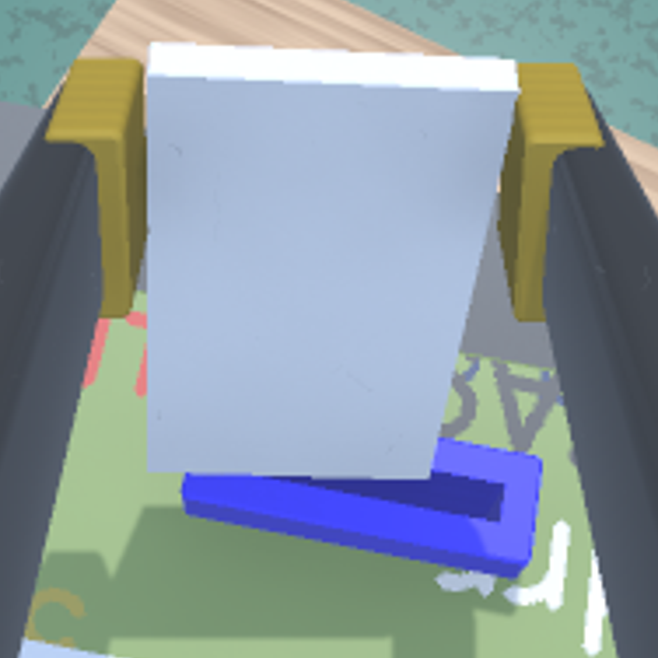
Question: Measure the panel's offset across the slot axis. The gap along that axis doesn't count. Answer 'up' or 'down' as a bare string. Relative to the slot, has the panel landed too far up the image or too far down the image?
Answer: up
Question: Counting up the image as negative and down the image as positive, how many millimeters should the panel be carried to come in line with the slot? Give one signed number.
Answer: +1 mm
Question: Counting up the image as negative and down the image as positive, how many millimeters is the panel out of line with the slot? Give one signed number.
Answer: -1 mm
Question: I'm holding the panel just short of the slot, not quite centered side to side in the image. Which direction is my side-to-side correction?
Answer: Rightward.
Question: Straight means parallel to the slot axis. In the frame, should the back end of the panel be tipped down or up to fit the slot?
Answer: down
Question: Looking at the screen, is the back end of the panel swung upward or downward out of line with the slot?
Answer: upward
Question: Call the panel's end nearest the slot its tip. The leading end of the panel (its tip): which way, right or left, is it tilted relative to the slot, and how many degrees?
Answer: Left, 2°
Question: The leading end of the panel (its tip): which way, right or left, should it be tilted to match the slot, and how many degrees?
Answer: Right, 2°
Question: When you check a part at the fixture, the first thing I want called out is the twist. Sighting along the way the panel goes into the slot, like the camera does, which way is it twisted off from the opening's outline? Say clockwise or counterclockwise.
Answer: counterclockwise
